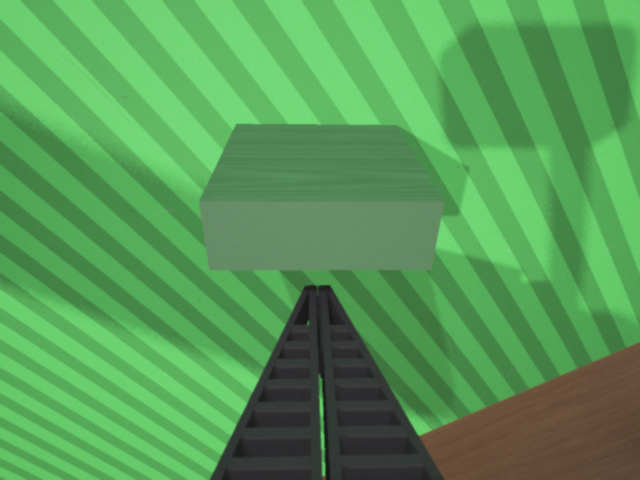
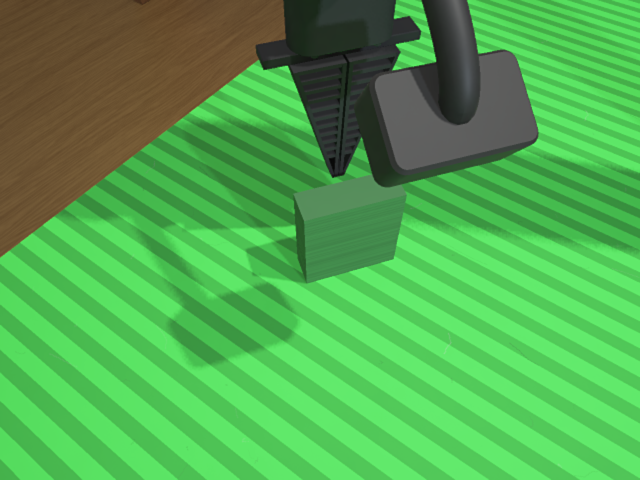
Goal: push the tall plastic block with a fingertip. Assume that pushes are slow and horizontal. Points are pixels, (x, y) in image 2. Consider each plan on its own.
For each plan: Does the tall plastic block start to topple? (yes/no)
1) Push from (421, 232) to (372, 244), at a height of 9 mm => no
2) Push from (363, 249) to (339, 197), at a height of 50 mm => yes
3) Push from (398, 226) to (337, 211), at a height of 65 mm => yes
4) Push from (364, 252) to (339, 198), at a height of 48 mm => yes
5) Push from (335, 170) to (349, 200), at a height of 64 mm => yes
